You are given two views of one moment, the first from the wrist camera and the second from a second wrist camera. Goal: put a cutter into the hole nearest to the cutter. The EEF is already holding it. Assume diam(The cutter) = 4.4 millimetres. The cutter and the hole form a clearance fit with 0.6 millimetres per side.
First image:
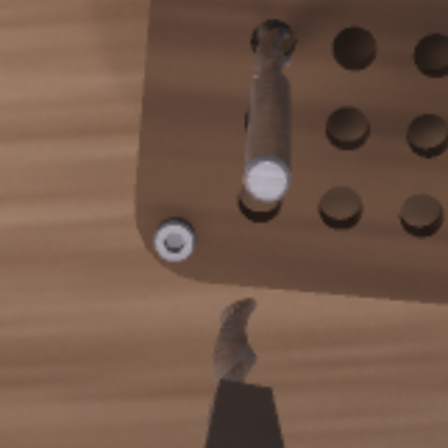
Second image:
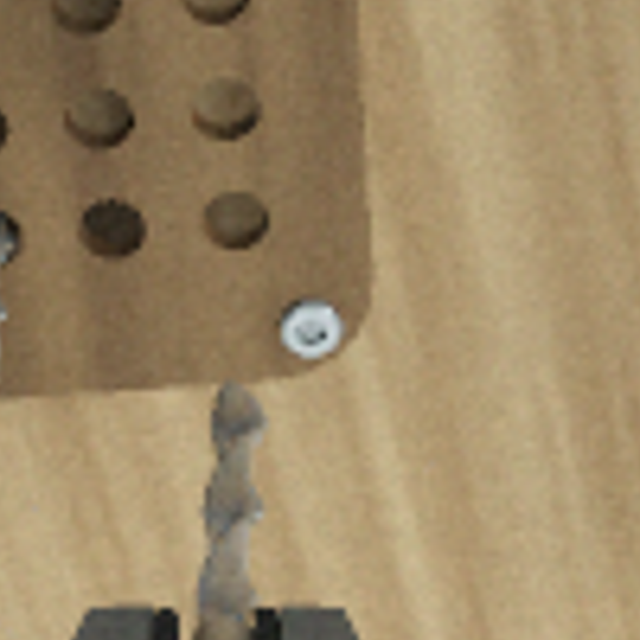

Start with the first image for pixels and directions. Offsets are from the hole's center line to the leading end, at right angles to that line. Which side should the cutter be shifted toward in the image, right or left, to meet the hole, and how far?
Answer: Right, 1.6 mm
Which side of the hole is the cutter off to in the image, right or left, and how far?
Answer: Left, 1.6 mm
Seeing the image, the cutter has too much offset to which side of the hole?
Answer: The left
